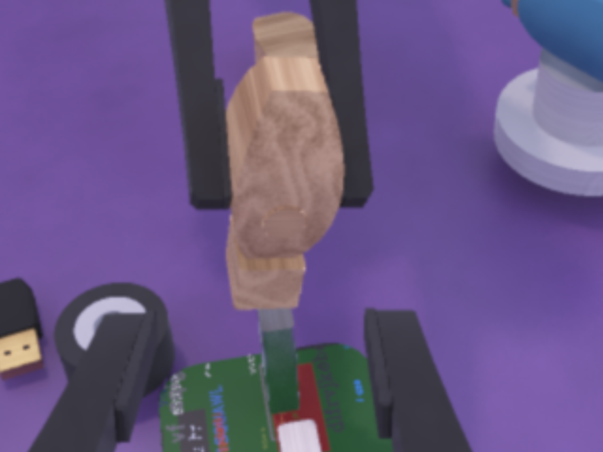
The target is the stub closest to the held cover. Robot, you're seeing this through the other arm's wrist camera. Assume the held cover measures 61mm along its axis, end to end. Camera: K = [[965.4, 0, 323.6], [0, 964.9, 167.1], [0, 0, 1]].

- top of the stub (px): (274, 311)
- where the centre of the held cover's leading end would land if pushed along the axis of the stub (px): (264, 315)
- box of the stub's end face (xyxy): [255, 291, 294, 332]
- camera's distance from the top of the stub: 24.6 cm
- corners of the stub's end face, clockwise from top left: (255, 296), (287, 291), (294, 327), (261, 332)

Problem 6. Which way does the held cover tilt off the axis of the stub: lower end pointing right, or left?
left
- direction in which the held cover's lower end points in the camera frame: [-0.15, 0.76, 0.63]

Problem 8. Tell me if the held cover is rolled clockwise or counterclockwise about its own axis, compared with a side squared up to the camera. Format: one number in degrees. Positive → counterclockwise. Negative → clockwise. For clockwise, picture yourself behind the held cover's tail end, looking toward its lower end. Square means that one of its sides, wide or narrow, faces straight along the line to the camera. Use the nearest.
15
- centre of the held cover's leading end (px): (260, 279)
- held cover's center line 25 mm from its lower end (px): (273, 203)
